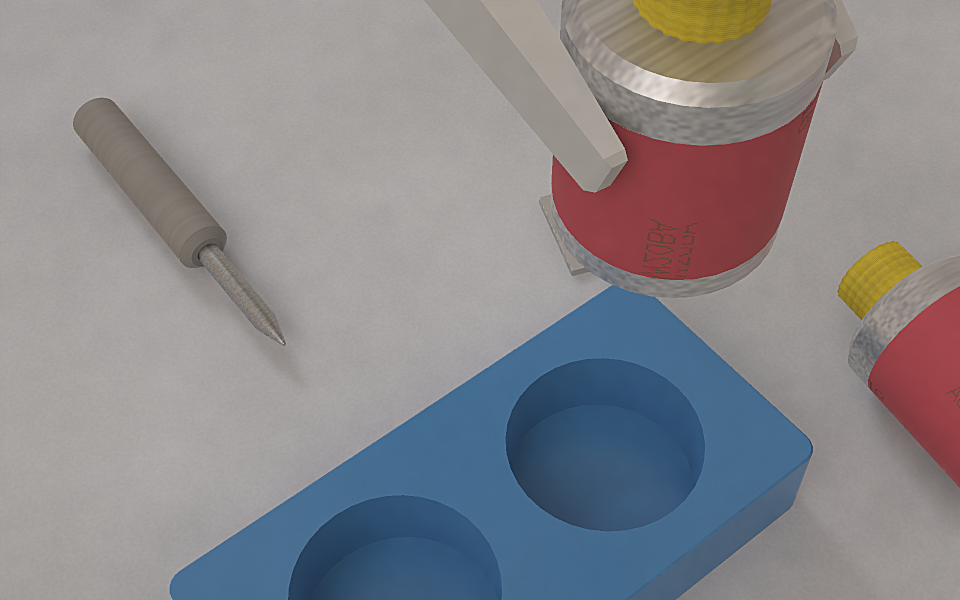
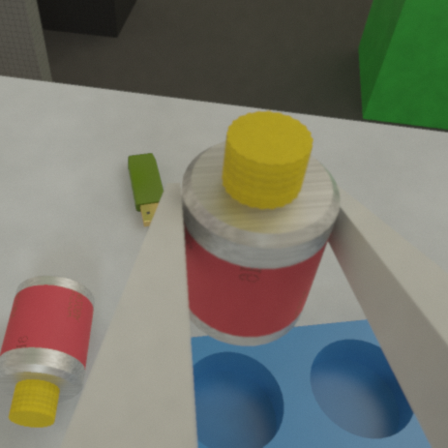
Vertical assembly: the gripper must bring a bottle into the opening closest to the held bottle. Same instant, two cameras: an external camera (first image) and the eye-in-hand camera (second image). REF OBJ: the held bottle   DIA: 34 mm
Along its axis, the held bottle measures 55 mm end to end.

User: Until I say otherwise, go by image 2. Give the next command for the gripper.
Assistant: Move the bottle 5 mm right and 2 mm to the near side. Then slide it straight in.
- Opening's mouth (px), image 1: x=604, y=440
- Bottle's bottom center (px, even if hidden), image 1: x=662, y=213
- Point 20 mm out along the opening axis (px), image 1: x=610, y=385
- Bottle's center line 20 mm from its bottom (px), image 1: x=678, y=121
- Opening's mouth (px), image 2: x=231, y=400
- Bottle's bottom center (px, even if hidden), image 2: x=240, y=293
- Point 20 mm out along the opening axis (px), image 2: x=237, y=377
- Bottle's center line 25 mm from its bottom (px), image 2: x=251, y=234
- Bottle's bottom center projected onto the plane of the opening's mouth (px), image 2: x=220, y=392
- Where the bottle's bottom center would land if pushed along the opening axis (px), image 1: x=630, y=443

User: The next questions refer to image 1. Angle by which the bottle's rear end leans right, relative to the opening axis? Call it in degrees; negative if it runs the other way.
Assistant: 1
